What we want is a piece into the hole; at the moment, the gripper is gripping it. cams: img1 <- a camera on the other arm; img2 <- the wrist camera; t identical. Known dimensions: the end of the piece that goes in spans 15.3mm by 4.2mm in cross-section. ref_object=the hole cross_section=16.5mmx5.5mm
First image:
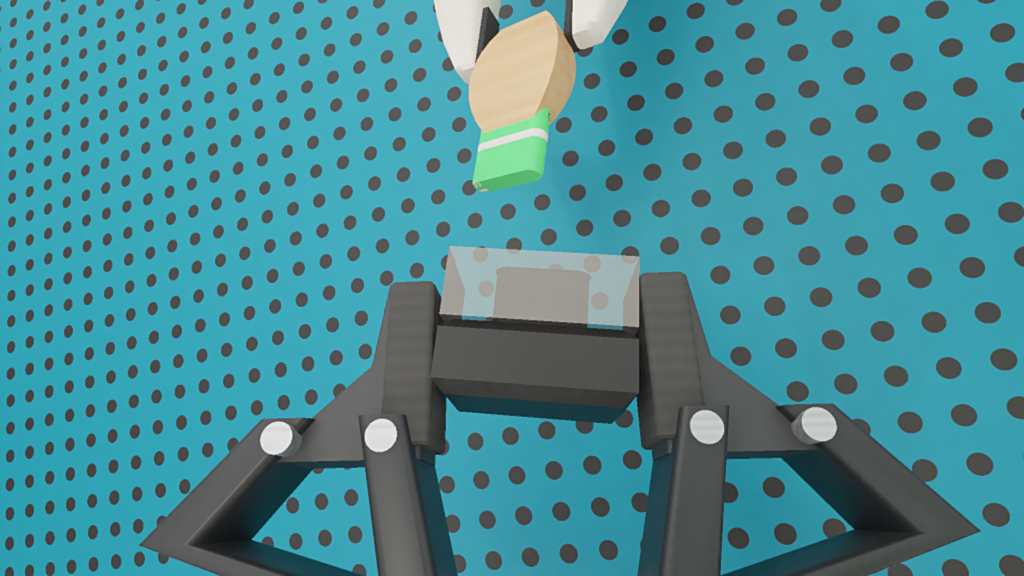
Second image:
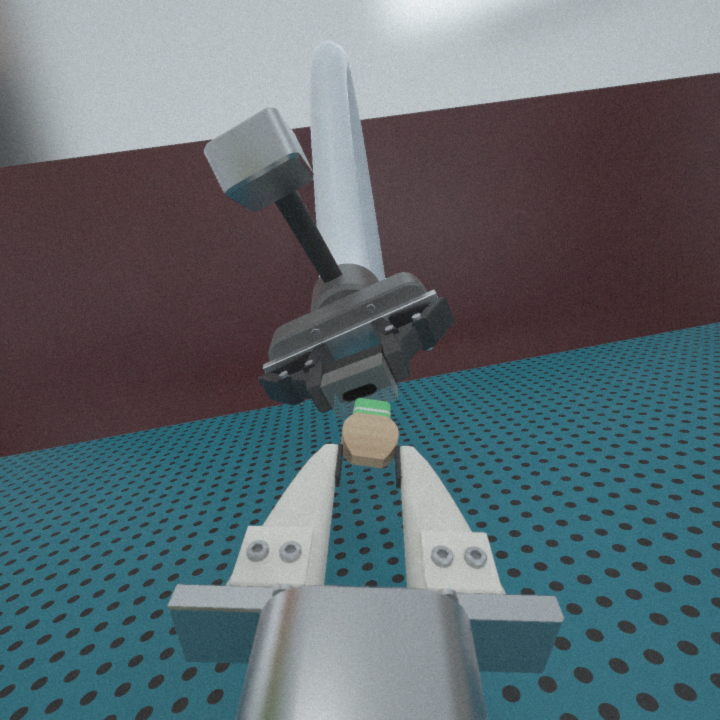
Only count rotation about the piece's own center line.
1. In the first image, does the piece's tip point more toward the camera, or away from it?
Toward
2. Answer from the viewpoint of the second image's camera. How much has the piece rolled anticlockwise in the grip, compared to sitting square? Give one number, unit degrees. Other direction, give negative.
-6
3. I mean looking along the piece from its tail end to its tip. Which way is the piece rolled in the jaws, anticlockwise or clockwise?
Clockwise
